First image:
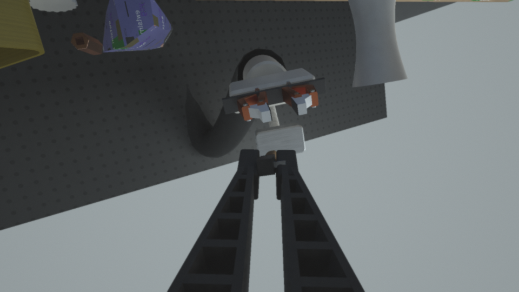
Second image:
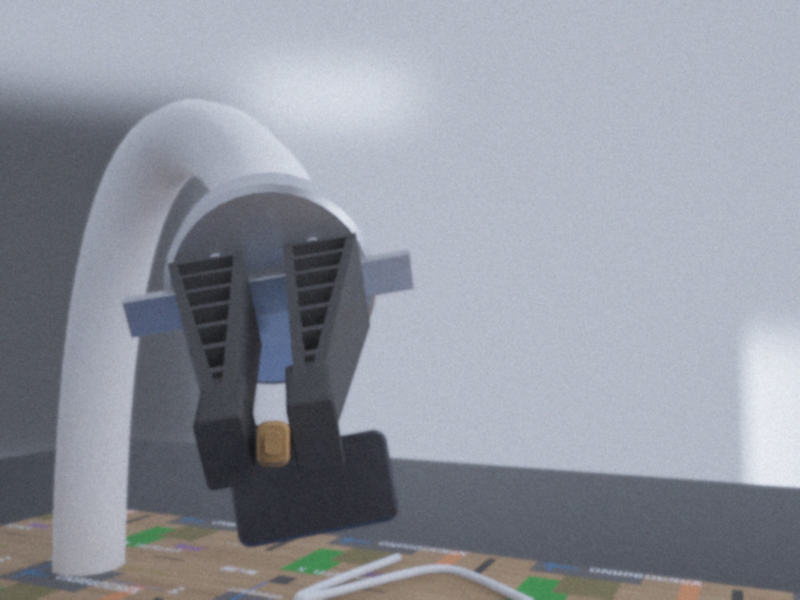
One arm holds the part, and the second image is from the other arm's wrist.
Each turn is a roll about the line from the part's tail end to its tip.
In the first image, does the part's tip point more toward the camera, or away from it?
away
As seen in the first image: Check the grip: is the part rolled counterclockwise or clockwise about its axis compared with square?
counterclockwise
